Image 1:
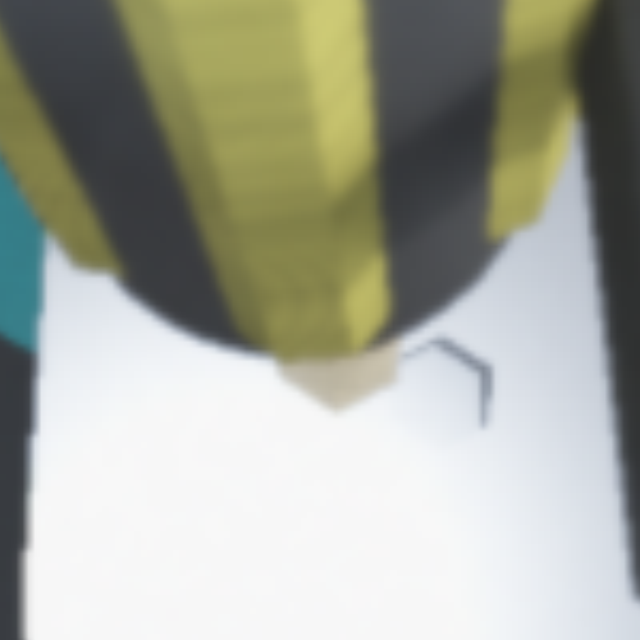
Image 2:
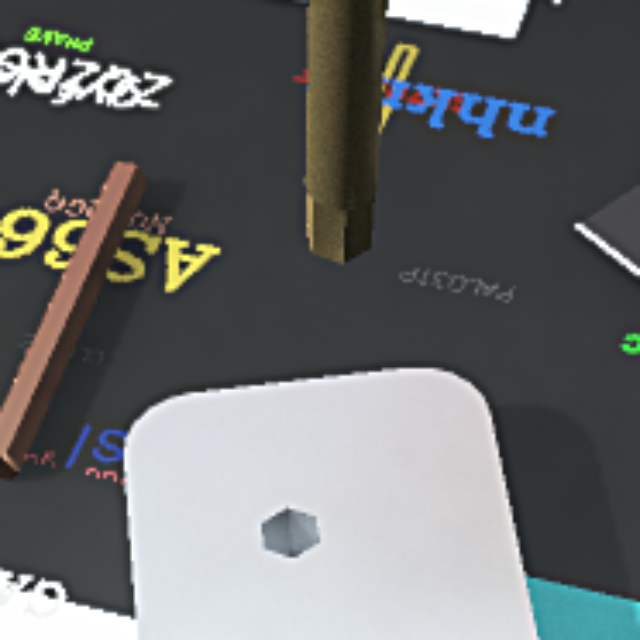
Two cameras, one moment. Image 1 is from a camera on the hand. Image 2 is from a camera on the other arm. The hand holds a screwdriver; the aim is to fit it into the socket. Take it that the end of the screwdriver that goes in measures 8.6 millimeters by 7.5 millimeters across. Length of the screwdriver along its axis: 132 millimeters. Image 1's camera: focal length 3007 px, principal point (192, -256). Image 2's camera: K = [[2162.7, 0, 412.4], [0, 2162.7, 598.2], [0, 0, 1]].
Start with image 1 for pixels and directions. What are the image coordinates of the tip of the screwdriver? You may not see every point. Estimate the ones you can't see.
(339, 348)

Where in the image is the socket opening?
(440, 392)

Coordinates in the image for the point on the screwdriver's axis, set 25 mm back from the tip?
(324, 271)

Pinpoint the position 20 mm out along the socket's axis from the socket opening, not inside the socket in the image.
(458, 372)

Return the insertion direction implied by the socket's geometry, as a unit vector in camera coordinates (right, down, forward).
[0.01, 0.28, 0.96]

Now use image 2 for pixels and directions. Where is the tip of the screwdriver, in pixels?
(339, 240)

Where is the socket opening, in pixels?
(290, 532)

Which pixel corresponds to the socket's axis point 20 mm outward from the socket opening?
(280, 442)

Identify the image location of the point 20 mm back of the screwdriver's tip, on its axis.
(343, 123)

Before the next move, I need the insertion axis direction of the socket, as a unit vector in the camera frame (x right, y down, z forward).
[0.02, 0.59, 0.81]

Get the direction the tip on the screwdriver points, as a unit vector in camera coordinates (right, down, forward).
[-0.06, 0.53, 0.84]

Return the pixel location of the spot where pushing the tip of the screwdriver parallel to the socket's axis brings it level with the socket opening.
(356, 515)

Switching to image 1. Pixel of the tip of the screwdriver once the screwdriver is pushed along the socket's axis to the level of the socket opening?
(316, 410)

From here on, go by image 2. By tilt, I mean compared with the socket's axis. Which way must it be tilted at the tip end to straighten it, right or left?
right

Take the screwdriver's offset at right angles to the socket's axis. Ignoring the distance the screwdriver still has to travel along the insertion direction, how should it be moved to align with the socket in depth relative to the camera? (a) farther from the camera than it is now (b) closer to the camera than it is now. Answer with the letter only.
b

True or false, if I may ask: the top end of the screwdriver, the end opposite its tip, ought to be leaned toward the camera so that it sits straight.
False

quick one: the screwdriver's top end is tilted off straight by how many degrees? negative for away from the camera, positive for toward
+4°

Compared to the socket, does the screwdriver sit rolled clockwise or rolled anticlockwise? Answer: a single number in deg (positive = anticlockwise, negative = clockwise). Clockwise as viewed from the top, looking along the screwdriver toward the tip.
0

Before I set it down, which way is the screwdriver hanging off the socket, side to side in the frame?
Right

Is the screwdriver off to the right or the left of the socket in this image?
The right

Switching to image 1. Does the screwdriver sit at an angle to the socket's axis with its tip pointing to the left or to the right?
right

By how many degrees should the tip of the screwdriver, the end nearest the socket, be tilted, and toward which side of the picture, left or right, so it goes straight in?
4° to the left

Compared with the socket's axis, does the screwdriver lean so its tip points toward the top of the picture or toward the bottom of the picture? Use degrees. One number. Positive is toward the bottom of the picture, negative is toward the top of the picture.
4
